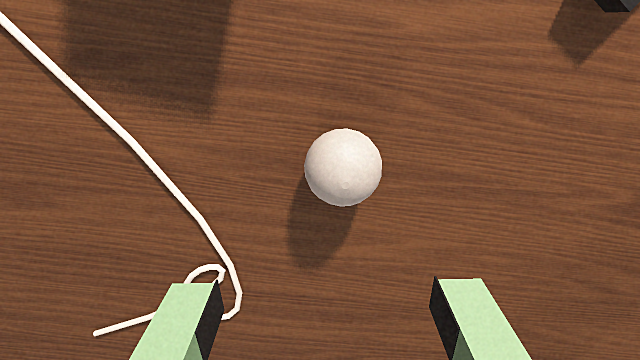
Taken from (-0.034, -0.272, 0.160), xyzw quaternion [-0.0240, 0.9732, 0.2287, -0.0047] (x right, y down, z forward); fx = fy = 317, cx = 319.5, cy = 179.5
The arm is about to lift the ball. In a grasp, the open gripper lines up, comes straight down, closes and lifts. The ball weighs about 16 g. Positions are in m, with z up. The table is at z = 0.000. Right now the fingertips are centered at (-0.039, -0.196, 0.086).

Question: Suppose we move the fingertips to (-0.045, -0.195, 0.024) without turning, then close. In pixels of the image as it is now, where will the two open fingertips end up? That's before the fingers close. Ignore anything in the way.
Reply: (267, 198) and (402, 195)

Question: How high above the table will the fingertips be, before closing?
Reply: 0.024 m

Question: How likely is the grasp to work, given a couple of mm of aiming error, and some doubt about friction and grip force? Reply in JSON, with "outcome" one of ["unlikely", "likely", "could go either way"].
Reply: {"outcome": "could go either way"}
